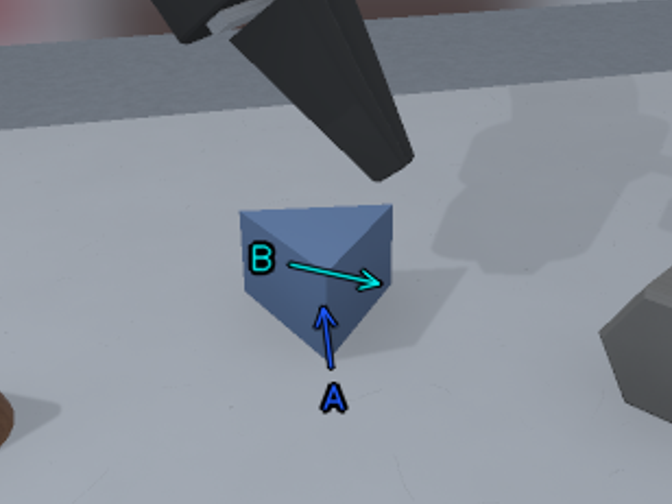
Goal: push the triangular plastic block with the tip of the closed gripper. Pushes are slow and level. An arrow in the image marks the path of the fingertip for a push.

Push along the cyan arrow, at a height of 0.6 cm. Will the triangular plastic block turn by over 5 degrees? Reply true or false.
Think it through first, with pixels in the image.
The push goes from (290, 264) to (378, 283).
In the image, it goes mostly right.
The center of mass is at (320, 269). Projected to the push's height, it's at (320, 299).
The push's line passes above the center of mass.
Pushing right, above the center of mass, turns it clockwise.
Answer: true
